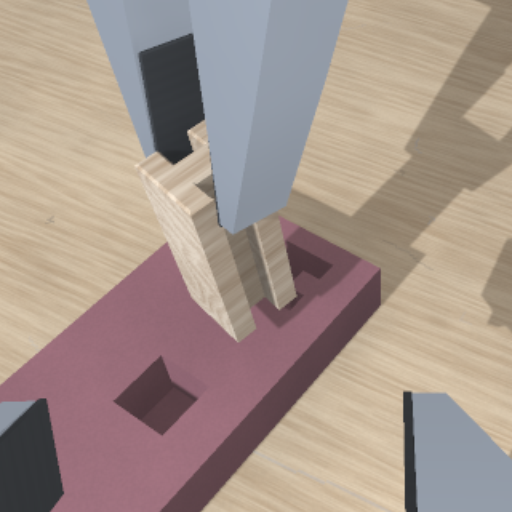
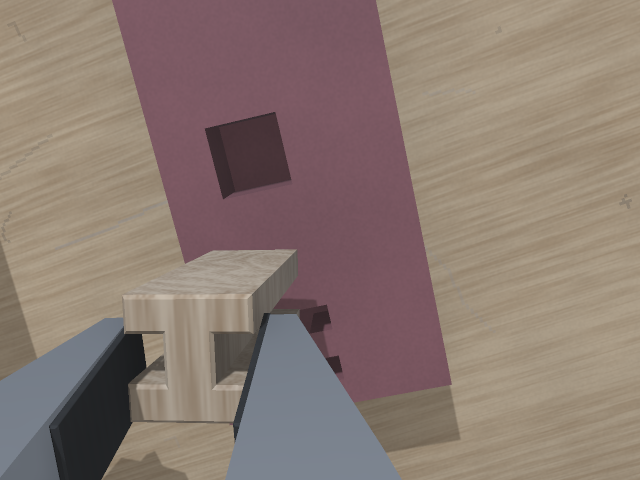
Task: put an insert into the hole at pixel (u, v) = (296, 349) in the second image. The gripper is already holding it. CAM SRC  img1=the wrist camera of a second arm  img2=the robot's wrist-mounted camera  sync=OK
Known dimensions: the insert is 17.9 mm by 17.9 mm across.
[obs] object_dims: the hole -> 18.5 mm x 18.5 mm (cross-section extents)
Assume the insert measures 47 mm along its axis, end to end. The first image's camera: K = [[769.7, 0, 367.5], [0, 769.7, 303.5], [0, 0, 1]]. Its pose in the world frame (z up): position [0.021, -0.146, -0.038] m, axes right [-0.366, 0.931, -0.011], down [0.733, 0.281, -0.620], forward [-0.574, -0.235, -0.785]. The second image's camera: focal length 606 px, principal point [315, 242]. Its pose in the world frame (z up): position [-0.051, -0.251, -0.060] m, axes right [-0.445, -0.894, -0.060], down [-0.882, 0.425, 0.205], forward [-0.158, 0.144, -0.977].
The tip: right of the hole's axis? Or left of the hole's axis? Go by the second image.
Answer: left
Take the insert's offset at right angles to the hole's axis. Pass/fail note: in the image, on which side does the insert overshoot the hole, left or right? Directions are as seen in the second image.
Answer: Left
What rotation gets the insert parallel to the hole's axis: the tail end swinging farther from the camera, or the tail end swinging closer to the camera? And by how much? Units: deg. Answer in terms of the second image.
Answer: 4 degrees farther
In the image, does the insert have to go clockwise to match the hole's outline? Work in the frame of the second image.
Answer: No.
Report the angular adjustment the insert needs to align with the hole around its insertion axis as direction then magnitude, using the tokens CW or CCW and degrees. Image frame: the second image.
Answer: CCW 11
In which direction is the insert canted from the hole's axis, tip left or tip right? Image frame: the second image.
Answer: right
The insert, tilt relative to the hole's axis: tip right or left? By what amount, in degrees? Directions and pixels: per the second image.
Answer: 4 degrees right
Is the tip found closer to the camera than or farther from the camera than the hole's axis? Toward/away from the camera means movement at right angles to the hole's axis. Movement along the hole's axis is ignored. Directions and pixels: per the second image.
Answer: closer
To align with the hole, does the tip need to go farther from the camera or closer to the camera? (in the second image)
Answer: farther
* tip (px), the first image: [244, 298]
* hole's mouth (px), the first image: [284, 272]
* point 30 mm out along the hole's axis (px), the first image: [271, 187]
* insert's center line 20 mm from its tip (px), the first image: [227, 247]
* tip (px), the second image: [256, 291]
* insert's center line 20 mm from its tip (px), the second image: [234, 314]
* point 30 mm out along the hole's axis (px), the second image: [281, 412]
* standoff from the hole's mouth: 9.8 mm
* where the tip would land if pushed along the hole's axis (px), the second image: [263, 279]
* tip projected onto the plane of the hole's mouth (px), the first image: [249, 322]
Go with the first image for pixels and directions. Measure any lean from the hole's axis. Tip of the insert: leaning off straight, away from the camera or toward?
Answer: Away
